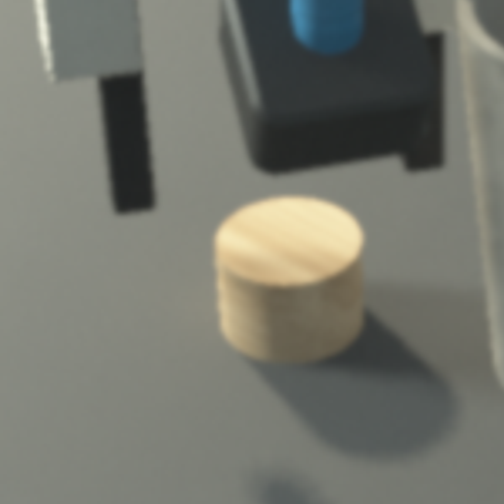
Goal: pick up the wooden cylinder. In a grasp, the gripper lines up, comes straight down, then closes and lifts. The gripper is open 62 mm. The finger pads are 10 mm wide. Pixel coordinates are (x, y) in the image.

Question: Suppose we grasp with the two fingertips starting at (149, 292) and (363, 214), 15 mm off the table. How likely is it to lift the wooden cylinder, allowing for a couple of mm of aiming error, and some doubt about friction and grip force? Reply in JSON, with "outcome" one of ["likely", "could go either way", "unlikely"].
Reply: {"outcome": "could go either way"}
